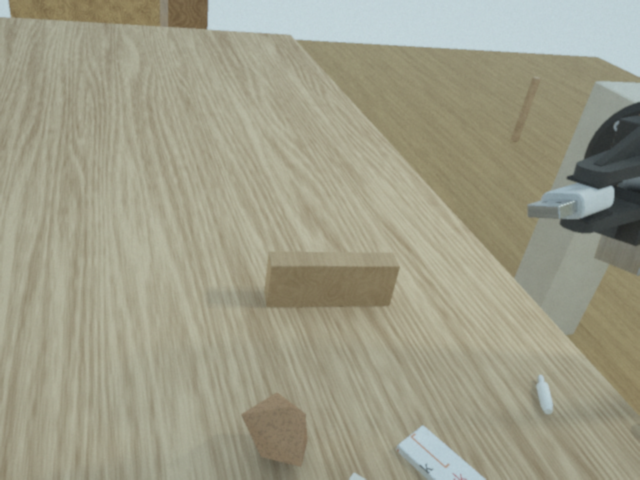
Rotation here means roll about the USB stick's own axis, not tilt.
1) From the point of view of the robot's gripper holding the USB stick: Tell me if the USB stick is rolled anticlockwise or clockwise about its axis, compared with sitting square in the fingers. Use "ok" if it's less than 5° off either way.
clockwise
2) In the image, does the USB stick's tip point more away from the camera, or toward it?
toward
